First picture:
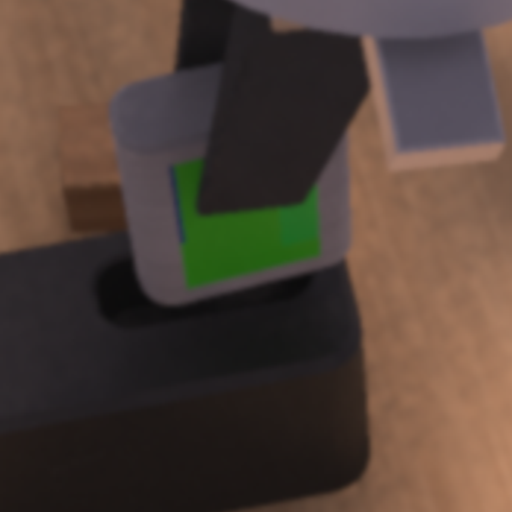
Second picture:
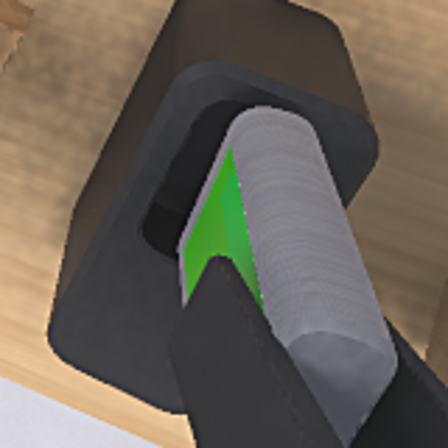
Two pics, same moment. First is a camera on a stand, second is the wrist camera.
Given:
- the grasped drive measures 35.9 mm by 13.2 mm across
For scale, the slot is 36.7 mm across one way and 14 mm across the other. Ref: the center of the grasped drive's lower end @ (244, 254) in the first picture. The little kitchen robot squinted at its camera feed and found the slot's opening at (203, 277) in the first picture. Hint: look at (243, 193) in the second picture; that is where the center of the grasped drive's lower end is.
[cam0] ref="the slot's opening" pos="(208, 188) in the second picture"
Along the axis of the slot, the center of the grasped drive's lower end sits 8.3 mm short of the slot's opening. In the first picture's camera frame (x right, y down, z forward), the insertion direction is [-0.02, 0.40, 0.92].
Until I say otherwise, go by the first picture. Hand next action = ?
Swing the grasped drive's back end 5° away from the camera, pivoting on its leading end. Twist it 5° clockwise, as seen from its back end. Move the grasped drive 7.3 mm left and 2.3 mm away from the camera. Then guide it straight in.
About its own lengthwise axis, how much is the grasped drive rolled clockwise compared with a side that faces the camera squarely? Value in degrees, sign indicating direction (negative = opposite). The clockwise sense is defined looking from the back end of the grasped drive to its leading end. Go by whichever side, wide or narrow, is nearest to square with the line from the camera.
-10
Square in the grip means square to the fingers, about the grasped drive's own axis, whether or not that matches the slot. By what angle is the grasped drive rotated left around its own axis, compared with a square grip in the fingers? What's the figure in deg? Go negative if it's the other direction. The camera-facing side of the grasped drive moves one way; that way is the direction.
-6
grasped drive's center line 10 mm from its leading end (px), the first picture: (241, 223)
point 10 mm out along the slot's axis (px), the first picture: (198, 242)
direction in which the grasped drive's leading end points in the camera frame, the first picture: [-0.05, 0.32, 0.94]
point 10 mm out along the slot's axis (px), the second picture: (208, 222)
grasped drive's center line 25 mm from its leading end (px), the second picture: (265, 301)
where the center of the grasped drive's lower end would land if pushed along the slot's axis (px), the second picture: (240, 165)
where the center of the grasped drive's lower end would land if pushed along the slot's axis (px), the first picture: (248, 283)
